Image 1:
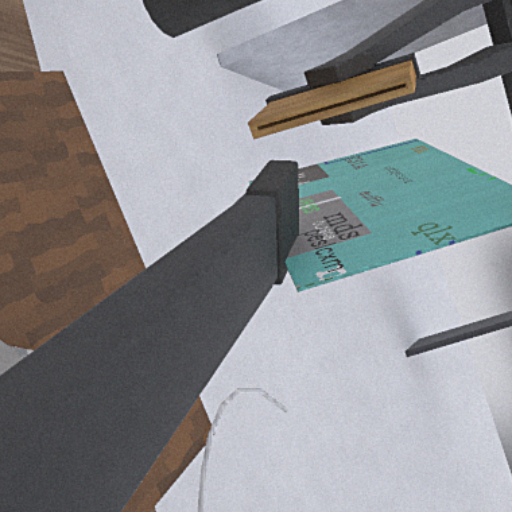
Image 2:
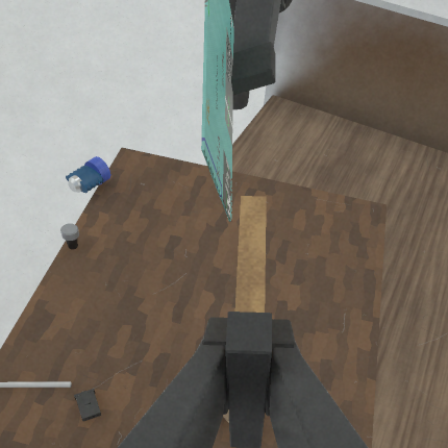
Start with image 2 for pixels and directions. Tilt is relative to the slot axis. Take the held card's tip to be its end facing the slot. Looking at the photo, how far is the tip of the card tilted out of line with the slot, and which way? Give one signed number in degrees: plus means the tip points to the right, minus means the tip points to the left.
2.5°

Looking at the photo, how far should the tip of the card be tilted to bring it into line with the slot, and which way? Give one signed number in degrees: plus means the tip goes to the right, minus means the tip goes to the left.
-2.5°

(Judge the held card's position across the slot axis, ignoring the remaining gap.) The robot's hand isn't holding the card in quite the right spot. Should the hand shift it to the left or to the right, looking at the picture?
It should shift it to the right.

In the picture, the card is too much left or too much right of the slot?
Too much left

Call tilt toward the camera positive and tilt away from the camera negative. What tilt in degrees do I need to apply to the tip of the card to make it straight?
+20.5°

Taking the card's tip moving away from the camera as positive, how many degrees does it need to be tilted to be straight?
-20.5°

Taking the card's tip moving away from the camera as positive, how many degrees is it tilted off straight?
20.5°

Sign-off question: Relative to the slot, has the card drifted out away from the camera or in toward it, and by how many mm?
In toward the camera, 1.5 mm
